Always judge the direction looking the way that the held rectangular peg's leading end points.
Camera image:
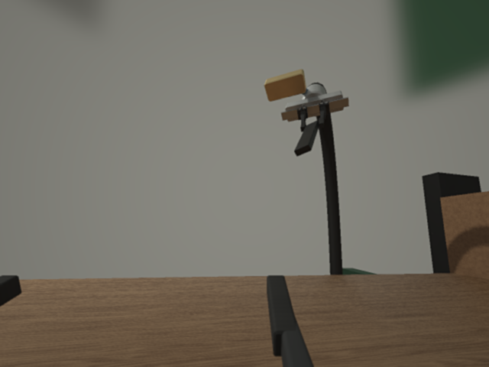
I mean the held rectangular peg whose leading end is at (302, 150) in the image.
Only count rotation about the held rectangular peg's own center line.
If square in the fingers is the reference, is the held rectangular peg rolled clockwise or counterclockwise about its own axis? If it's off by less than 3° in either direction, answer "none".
Clockwise
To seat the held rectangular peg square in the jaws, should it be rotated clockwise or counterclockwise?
Counterclockwise
